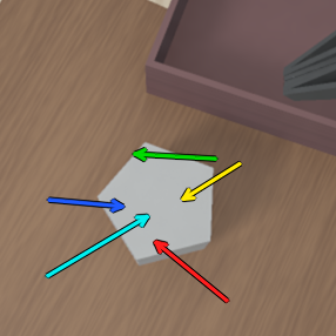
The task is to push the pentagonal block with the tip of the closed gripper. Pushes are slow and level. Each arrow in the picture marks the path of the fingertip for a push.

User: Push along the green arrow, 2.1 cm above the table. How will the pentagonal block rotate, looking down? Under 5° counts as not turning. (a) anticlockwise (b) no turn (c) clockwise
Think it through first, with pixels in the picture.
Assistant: The push goes from (215, 158) to (135, 154).
In the picture, it goes mostly left.
The center of mass is at (160, 207).
The push's line passes above the center of mass.
Pushing left, above the center of mass, turns it counterclockwise.
Answer: a
